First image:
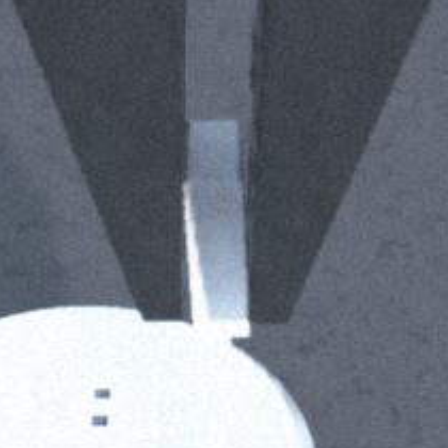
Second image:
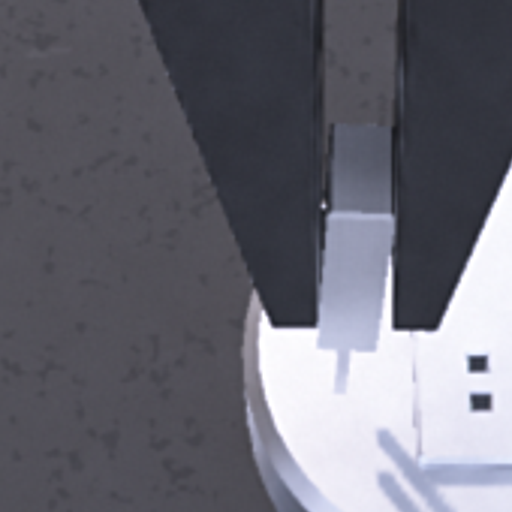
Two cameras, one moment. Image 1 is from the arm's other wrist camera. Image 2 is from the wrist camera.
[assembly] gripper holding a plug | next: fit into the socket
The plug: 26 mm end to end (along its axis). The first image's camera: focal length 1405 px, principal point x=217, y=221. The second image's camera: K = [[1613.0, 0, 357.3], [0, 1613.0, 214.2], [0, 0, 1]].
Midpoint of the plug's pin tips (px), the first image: x=226, y=377
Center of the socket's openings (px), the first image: x=100, y=404
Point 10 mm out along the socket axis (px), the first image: x=96, y=322
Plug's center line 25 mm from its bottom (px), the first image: x=214, y=160
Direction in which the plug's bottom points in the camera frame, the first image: [0.04, 0.76, 0.65]
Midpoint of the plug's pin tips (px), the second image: x=340, y=369
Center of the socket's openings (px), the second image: x=479, y=381
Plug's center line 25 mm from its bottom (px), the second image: x=361, y=178
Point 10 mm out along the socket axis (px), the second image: x=489, y=322
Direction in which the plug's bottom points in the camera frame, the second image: [-0.07, 0.59, 0.80]
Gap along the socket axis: 3.1 mm
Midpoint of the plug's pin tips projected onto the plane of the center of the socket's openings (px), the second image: x=340, y=386
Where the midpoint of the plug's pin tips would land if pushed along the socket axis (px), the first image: x=225, y=401

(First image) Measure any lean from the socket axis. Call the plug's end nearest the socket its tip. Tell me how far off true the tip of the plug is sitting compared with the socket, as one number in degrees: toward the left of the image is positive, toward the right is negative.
-3°

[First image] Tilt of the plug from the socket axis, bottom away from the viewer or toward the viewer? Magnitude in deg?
Away, 4°

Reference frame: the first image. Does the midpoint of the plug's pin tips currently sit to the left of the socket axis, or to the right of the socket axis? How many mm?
Right, 11.4 mm

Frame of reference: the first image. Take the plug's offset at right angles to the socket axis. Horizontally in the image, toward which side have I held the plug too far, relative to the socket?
The right.
